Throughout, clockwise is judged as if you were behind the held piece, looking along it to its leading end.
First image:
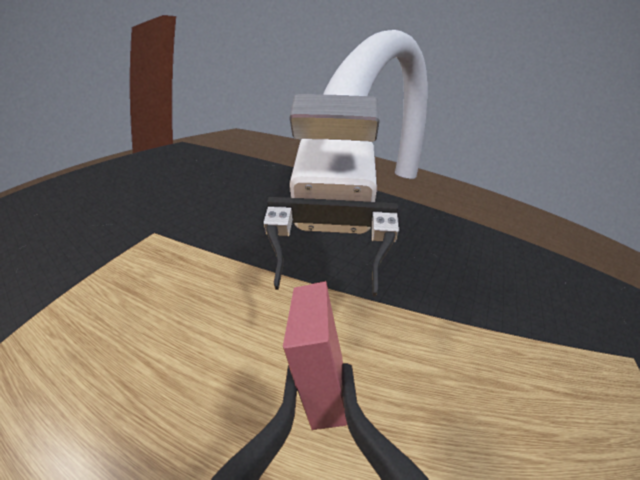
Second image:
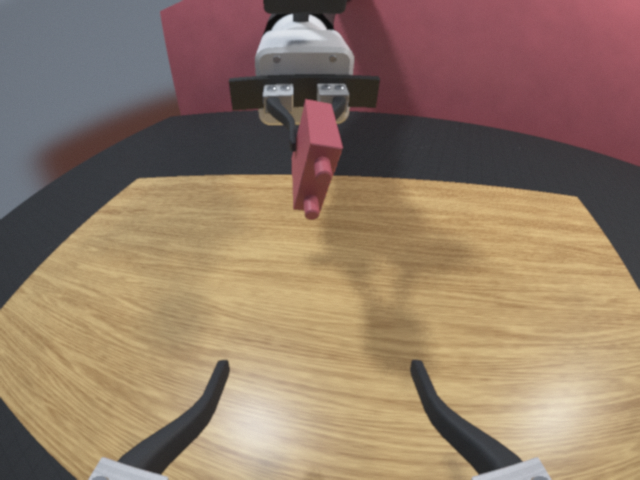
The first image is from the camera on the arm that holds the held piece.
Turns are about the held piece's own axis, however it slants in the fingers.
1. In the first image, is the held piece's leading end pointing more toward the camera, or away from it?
away

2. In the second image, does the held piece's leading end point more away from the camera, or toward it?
toward

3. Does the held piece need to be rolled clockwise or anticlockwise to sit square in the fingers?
clockwise
